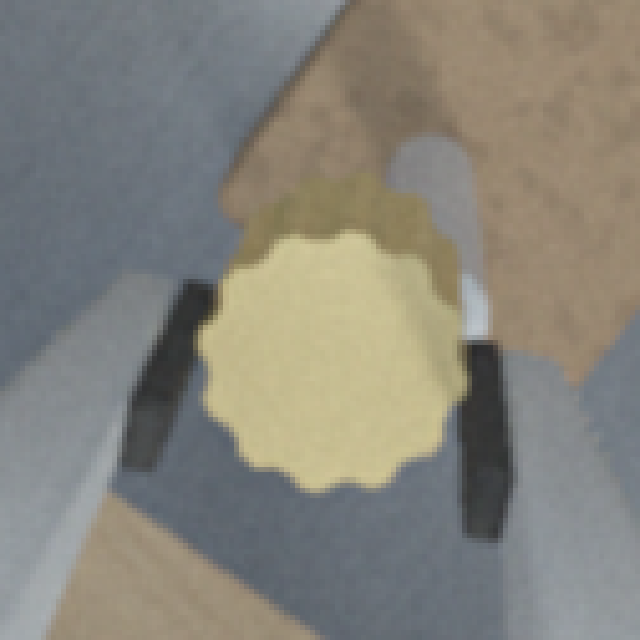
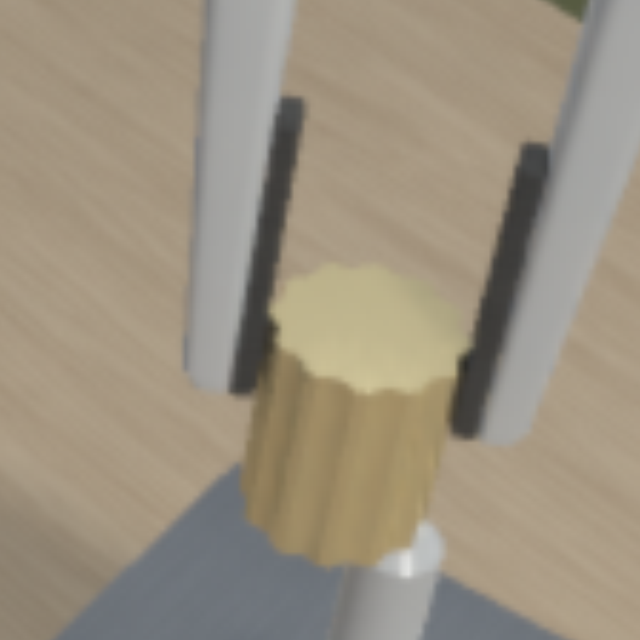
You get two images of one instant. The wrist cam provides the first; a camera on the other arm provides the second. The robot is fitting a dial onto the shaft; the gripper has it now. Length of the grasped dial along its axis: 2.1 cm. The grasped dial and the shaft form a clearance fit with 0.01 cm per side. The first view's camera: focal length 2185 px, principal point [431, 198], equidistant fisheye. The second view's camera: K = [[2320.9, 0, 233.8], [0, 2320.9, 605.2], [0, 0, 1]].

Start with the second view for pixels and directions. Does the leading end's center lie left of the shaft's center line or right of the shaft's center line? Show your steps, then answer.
Leading end at [332, 501], shaft at [401, 527]
Gap along the axis ≈ 0.1 mm
Pushed straight on, it lands at [331, 502]
Its miss has a component of 73.6 px left
Scale that way ≈ 10.77 px/mm
Offset = 73.6 / 10.77 = 6.8 mm
Final answer: Left

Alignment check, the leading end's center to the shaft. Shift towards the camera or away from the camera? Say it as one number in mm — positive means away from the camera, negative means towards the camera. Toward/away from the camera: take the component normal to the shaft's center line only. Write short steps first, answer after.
The second view: leading end at [332, 501], shaft at [401, 527]
The first view: leading end at [345, 286], shaft at [430, 324]
Let g be the gap along the axis, d the offset away from the second view's camera, and s the offset to the right in the second view
s ≈ -6.8 mm
In the second view it looks 0.8 mm out along the axis: 0.73 g + 0.68 d + 0.01 s = 0.8
In the first view it looks -2.8 mm out along the axis: 0.25 g - 0.93 d + 0.25 s = -2.8
Solving: g = 0.1 mm, d = 1.2 mm
Final answer: -1.2

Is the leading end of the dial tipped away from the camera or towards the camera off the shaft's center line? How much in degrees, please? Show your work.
Leading end at [332, 501]
20 mm back along its center line: [368, 336]
If it were straight, that would be at [368, 336]
The difference has a component of 0.0 px away from the camera
At about 7.25 px/mm, that's 0.0 / 7.25 = 0.0 mm
Its tail end leans asin(0.0 / 20) = 0° that way
Final answer: 0°

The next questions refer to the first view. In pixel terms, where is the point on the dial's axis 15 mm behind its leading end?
[337, 338]

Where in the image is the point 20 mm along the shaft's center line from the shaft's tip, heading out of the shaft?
[430, 400]

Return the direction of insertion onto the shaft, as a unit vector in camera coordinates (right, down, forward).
[0.00, -0.20, 0.98]

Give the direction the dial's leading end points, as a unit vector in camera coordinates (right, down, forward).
[0.00, -0.20, 0.98]

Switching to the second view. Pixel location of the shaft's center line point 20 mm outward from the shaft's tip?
[442, 363]

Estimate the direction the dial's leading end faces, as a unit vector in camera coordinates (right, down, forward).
[-0.13, 0.69, 0.72]

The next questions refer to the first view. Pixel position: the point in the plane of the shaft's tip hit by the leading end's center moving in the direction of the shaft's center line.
[345, 286]
